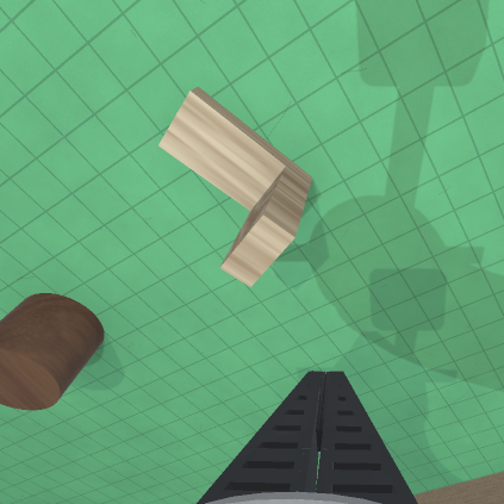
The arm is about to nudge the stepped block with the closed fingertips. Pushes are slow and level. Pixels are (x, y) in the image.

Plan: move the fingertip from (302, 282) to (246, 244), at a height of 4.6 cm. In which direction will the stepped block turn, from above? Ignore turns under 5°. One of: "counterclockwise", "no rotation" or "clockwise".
clockwise
